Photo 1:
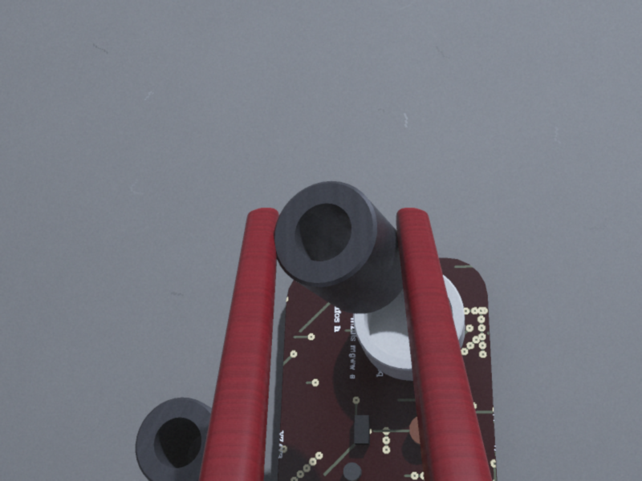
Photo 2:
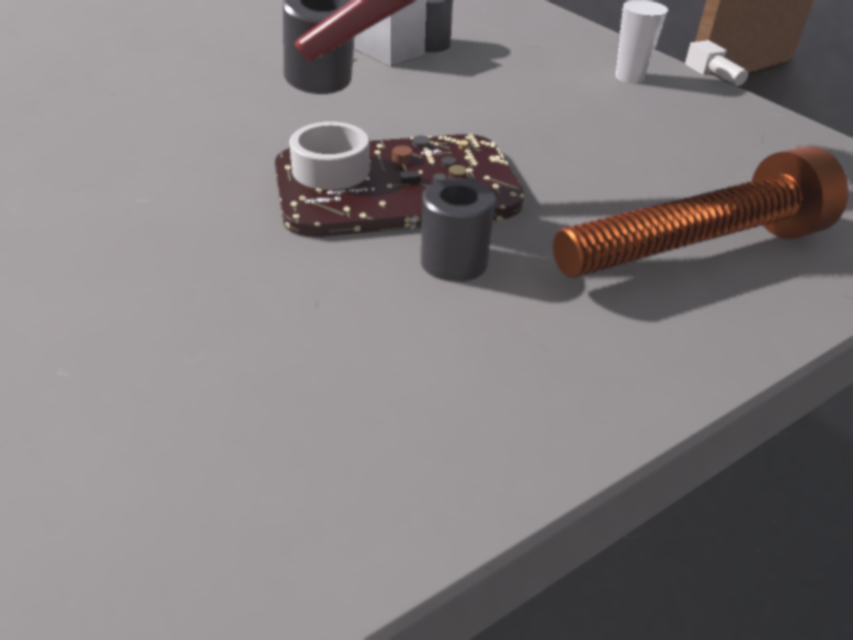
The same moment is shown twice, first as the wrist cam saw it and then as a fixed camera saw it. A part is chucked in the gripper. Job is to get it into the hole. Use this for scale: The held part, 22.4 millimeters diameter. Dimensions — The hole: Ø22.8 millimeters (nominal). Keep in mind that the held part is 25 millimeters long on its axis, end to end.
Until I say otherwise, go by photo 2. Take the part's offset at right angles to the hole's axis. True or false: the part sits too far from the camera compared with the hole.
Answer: False

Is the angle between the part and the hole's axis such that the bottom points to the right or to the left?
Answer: Left

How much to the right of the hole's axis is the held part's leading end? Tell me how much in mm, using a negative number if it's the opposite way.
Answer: -2.9

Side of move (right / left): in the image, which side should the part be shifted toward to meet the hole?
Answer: Right

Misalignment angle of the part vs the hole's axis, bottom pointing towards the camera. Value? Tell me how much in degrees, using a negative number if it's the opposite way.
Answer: -11
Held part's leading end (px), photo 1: (362, 265)
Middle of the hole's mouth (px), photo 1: (407, 315)
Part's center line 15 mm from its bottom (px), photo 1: (340, 246)
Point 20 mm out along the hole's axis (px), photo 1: (401, 291)
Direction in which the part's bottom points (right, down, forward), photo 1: [0.36, 0.30, 0.88]
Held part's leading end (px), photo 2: (317, 74)
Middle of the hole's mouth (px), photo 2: (329, 139)
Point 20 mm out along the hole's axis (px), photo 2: (327, 86)
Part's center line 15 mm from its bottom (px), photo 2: (319, 32)
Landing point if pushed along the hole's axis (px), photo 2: (322, 150)
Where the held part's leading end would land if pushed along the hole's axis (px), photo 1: (376, 302)
